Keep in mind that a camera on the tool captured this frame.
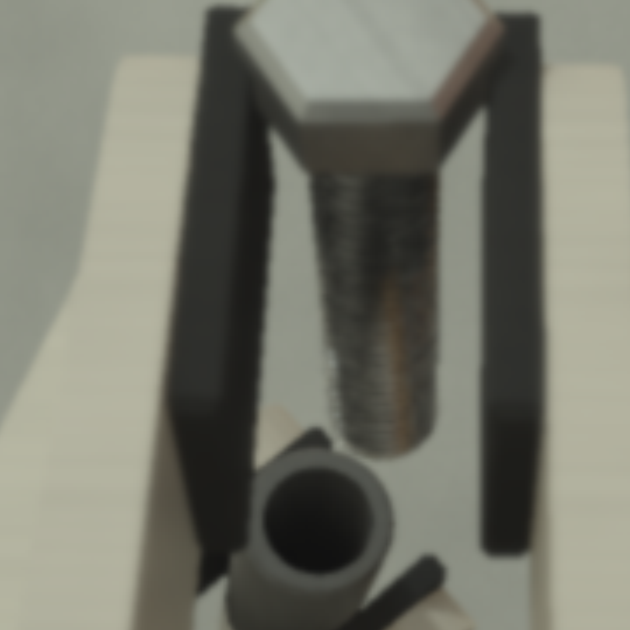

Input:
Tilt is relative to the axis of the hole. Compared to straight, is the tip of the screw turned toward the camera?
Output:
Yes

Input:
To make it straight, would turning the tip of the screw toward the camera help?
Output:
No

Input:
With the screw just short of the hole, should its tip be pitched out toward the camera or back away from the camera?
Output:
Back away from the camera

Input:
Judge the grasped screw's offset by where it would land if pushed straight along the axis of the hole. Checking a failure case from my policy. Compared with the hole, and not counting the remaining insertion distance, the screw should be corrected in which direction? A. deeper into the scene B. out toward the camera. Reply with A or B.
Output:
B

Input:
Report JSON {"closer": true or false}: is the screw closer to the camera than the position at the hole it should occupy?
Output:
{"closer": false}

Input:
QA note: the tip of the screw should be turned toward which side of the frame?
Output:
Left

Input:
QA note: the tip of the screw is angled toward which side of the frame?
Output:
Right

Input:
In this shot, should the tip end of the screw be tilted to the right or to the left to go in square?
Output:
It should be tilted to the left.

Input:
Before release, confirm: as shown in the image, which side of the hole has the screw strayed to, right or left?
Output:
Right
